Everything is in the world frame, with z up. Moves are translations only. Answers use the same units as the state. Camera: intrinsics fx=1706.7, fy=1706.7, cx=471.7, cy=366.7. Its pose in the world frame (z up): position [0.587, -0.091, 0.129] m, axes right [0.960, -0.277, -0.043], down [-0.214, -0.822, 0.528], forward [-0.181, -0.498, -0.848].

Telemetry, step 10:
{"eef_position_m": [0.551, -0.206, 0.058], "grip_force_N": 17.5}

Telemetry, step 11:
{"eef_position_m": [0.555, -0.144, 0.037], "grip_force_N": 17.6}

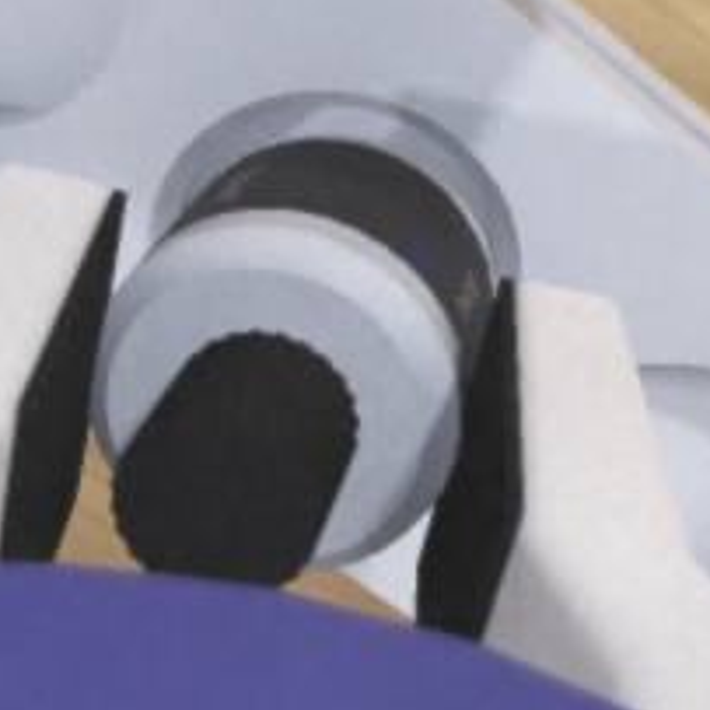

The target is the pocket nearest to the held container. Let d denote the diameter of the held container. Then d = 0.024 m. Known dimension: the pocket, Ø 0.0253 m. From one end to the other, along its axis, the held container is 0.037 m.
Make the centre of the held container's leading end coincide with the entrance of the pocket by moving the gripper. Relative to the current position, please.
[-0.001, -0.001, -0.005]

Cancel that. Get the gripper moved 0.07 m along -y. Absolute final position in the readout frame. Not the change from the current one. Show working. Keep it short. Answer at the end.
Now at [0.555, -0.144, 0.037]
Move by [0.000, -0.070, 0.000]
x: 0.555 + 0.000 = 0.555
y: -0.144 - 0.070 = -0.214
z: 0.037 + 0.000 = 0.037
So: [0.555, -0.214, 0.037]
